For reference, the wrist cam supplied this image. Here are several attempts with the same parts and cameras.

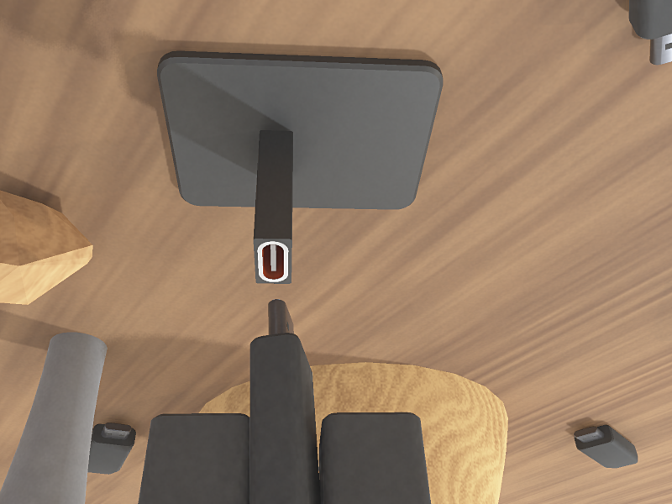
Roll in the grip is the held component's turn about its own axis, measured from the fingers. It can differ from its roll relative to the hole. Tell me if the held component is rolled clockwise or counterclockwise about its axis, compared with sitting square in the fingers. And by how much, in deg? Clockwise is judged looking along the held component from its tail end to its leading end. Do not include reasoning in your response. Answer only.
Counterclockwise, 12 deg
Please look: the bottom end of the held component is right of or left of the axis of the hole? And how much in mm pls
Right, 1 mm
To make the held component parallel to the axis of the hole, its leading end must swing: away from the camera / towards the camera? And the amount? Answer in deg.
0 deg
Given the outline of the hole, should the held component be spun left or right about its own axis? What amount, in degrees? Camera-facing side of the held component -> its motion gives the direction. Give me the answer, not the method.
Right, 12 deg
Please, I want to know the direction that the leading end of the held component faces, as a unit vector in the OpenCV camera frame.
[-0.08, -0.79, 0.60]

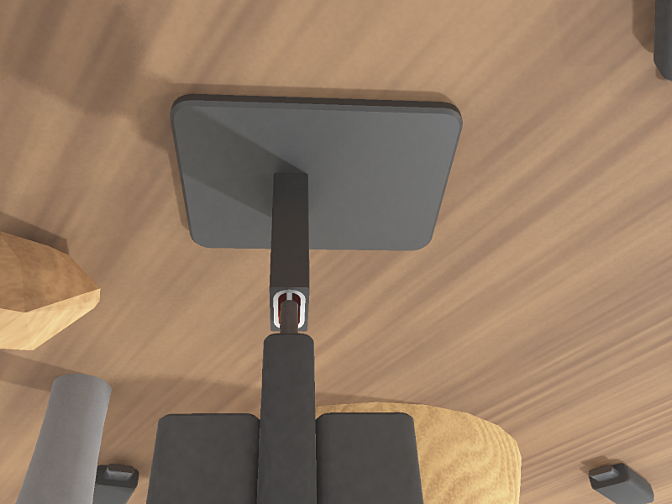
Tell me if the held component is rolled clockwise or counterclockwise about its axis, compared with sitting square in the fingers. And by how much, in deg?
0 deg
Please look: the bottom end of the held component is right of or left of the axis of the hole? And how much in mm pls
0 mm
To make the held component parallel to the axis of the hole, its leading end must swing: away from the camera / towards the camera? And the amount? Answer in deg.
0 deg
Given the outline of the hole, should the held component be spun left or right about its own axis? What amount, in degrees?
0 deg
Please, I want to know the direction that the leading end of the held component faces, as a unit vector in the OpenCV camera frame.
[-0.04, -0.77, 0.63]

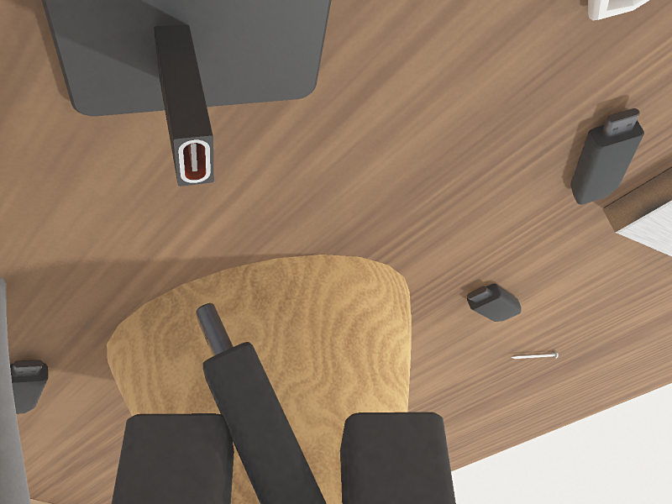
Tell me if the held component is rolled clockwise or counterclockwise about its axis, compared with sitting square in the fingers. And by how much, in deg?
Clockwise, 5 deg
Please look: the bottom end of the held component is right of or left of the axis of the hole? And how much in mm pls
Left, 2 mm
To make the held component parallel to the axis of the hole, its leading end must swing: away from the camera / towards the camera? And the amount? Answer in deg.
Away, 11 deg
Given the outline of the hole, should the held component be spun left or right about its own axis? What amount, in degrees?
Right, 4 deg
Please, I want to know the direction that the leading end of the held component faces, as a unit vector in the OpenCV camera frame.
[-0.45, -0.86, 0.23]

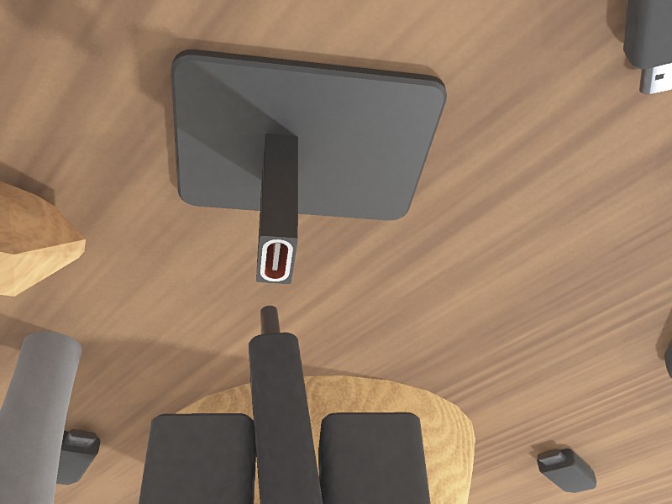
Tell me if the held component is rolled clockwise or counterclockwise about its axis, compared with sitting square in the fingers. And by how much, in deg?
0 deg
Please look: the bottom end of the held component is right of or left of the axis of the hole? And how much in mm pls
Left, 1 mm
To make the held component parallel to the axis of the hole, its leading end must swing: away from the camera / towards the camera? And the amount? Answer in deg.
Towards, 7 deg
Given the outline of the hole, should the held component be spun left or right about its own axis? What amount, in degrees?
Right, 4 deg
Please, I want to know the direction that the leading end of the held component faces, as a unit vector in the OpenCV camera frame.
[-0.16, -0.70, 0.70]

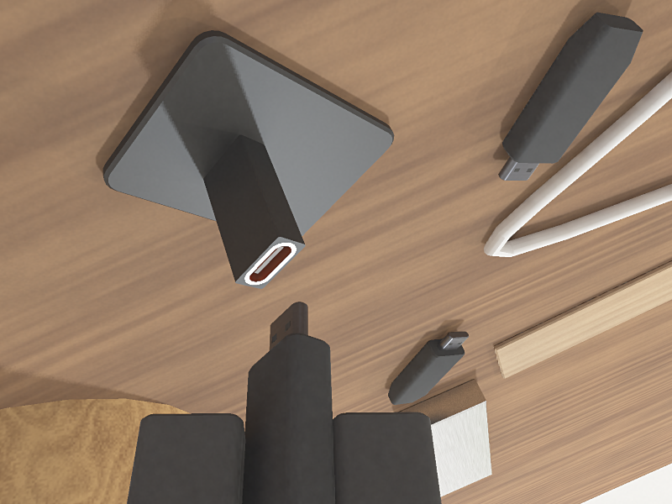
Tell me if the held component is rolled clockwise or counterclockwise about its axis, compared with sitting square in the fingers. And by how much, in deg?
Clockwise, 31 deg
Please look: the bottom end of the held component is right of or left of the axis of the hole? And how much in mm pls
0 mm
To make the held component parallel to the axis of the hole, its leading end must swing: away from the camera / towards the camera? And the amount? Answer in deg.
Towards, 5 deg
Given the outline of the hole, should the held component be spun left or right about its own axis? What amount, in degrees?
Right, 8 deg
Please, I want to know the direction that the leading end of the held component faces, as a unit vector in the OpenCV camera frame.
[-0.04, -0.77, 0.63]

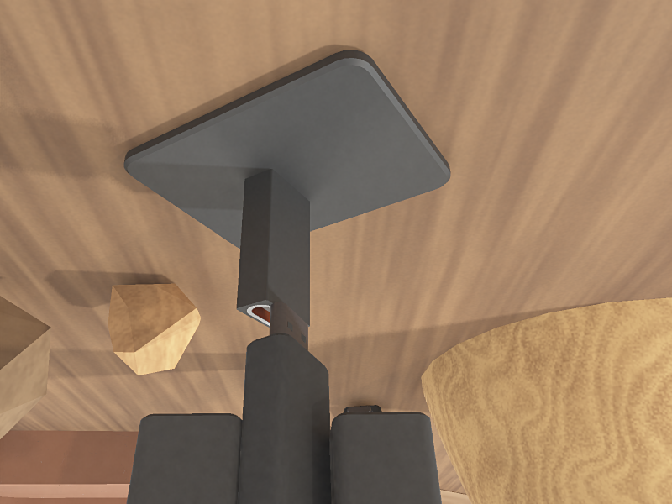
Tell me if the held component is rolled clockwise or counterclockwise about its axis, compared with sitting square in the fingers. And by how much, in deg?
Counterclockwise, 31 deg
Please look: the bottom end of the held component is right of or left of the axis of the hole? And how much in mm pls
Right, 2 mm
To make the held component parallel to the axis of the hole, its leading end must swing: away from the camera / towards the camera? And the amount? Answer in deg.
Towards, 10 deg
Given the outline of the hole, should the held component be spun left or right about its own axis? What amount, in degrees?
Left, 3 deg
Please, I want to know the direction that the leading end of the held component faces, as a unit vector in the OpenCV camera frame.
[-0.04, -0.77, 0.63]

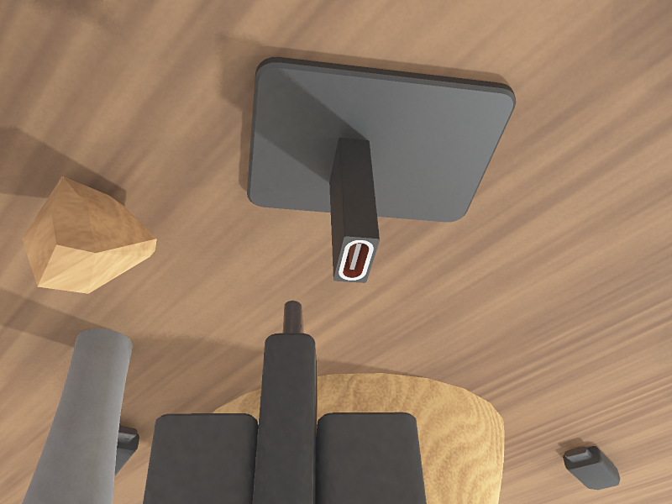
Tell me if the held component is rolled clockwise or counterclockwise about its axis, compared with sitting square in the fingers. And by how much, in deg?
Counterclockwise, 4 deg
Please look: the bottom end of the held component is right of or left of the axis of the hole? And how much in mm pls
Left, 10 mm
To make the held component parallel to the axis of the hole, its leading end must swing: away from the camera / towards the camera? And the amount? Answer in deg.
Towards, 1 deg
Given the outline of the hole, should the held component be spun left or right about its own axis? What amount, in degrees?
Right, 10 deg
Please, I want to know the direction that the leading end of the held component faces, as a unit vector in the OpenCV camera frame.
[-0.01, -0.77, 0.64]
